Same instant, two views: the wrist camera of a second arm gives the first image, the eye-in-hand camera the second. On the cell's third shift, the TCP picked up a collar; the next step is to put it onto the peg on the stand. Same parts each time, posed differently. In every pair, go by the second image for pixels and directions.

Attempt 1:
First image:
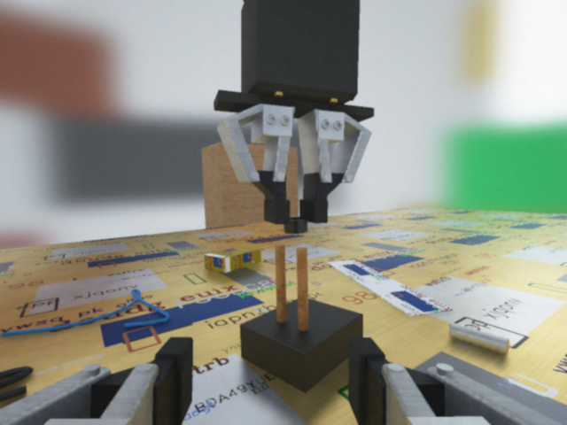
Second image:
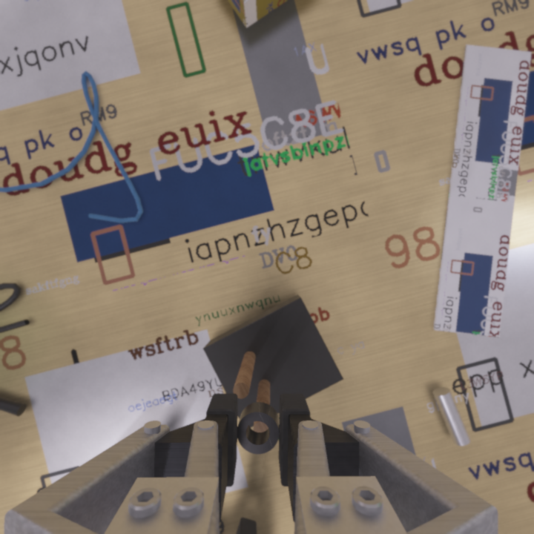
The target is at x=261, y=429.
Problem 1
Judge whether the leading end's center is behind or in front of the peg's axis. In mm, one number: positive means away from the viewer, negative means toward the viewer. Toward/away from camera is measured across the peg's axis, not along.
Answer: -8
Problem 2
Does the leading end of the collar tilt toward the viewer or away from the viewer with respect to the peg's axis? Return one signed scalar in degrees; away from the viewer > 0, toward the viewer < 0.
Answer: -2
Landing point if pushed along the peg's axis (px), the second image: x=260, y=410
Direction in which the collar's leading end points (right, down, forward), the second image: [0.04, -0.02, 1.00]

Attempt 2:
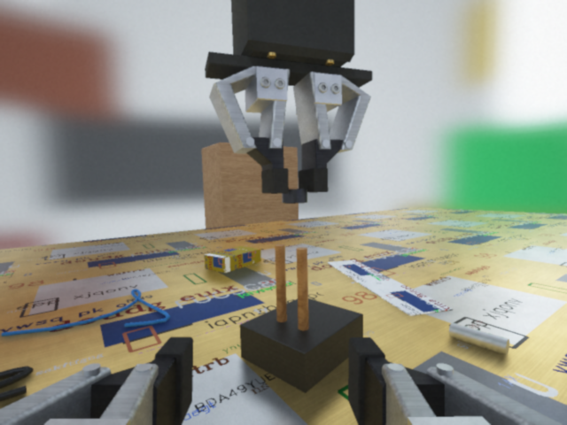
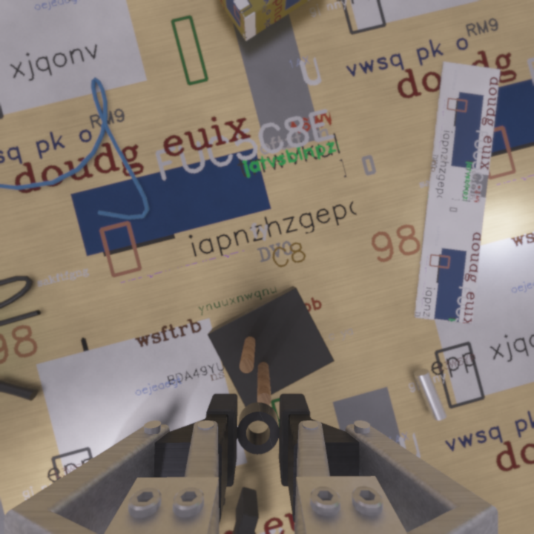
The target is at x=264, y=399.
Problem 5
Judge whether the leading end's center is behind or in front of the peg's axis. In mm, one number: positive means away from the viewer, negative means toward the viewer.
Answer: -3
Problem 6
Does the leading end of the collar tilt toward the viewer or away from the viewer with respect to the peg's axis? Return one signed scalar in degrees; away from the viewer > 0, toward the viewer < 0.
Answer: 0
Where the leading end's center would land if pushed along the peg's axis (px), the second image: x=258, y=393
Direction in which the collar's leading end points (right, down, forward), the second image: [-0.03, 0.01, 1.00]
